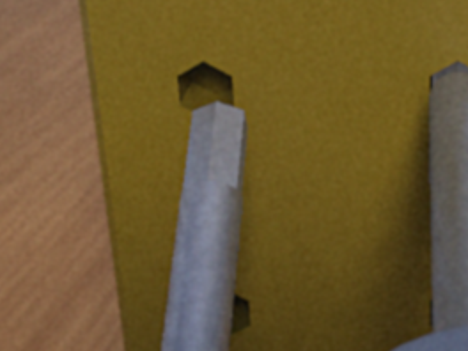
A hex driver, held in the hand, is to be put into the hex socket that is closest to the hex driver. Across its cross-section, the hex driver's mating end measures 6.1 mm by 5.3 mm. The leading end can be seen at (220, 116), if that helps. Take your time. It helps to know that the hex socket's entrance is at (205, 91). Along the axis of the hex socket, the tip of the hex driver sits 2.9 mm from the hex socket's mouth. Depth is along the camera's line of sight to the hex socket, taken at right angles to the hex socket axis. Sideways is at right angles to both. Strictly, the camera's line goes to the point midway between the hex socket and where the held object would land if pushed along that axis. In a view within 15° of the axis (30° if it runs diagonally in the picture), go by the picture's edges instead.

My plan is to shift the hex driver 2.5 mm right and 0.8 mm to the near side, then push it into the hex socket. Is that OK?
No. That move goes the wrong way. Tilt the hex driver's tail end 13° left and 29° to the near side, pivoting on its leading end. Move the hex driver 2.5 mm left and 0.8 mm to the near side. Then guide it straight in.

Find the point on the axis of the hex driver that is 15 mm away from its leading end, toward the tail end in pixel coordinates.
(207, 240)

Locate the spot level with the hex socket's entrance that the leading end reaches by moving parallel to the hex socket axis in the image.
(224, 106)

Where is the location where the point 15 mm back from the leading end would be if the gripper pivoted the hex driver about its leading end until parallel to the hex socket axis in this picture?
(197, 176)
